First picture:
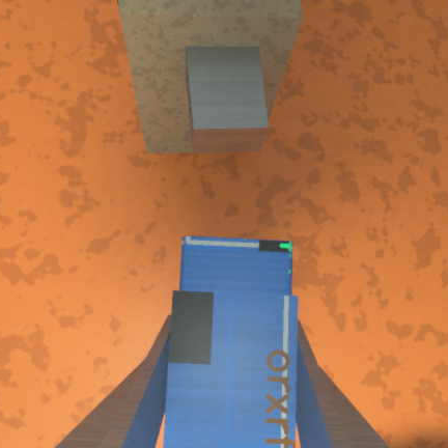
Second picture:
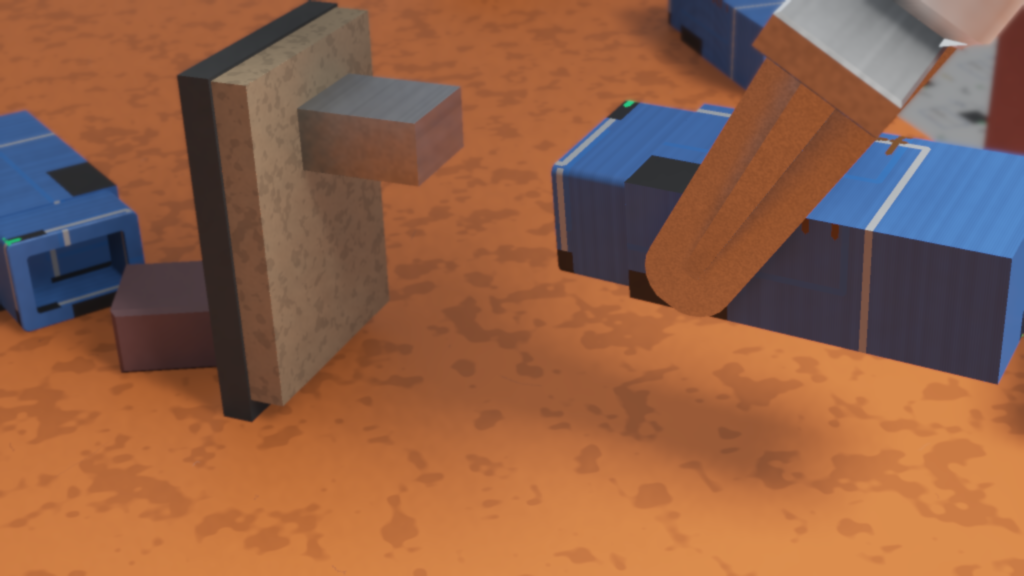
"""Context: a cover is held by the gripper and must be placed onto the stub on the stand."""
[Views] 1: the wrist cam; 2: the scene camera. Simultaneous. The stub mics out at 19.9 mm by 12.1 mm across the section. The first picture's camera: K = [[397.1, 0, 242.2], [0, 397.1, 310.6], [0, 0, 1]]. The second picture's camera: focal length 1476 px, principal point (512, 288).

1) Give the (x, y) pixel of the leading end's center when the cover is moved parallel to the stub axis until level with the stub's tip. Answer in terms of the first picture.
(226, 150)
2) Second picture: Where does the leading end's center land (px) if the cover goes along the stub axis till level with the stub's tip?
(440, 162)
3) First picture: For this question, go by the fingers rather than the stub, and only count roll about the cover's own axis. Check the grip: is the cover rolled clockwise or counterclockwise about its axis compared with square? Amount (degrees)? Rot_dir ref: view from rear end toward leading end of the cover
1° clockwise
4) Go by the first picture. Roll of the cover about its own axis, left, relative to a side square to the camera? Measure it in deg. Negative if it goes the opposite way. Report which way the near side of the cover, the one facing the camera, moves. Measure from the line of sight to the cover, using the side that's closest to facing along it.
-1
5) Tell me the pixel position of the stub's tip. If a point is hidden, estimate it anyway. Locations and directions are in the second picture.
(440, 135)
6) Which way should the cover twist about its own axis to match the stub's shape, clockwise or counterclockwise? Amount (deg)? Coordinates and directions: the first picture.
6° clockwise
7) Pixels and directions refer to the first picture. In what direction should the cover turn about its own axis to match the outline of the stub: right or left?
right
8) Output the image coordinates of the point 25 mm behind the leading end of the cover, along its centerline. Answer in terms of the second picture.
(724, 209)
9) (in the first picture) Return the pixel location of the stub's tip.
(229, 140)
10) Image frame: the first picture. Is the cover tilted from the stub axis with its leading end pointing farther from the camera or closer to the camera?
farther
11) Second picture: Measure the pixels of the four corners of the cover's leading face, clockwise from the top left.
(549, 166), (627, 96), (631, 198), (557, 273)
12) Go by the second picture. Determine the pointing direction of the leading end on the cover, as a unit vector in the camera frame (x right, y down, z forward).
[-0.86, -0.21, 0.47]
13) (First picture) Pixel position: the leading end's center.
(236, 249)
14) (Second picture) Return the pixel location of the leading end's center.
(593, 183)
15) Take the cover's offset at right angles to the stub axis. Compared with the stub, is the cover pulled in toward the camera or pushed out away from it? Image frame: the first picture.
Pushed out
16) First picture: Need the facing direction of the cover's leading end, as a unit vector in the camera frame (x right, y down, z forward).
[0.04, -0.99, 0.14]
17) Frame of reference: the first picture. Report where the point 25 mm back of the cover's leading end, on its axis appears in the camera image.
(233, 338)
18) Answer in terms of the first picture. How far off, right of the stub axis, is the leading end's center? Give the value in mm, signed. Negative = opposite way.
-1
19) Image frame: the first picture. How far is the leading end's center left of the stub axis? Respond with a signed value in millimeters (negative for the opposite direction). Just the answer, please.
1
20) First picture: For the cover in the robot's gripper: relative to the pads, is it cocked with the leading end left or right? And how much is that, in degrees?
0°
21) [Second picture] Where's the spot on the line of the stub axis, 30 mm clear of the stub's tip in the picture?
(595, 155)
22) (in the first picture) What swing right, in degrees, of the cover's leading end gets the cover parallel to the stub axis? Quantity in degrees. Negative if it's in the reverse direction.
-8
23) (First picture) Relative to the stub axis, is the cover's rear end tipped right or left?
left
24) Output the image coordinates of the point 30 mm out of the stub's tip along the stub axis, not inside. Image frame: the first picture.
(240, 245)
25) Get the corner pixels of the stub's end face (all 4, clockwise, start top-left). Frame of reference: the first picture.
(193, 129), (268, 127), (260, 151), (193, 153)
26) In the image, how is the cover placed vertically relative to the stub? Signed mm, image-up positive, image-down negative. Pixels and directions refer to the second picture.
-5 mm
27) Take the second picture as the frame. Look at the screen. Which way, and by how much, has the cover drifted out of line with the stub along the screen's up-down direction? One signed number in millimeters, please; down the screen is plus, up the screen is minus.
+5 mm
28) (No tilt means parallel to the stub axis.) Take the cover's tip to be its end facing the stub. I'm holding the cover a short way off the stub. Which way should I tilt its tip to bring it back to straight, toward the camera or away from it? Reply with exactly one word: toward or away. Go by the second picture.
toward
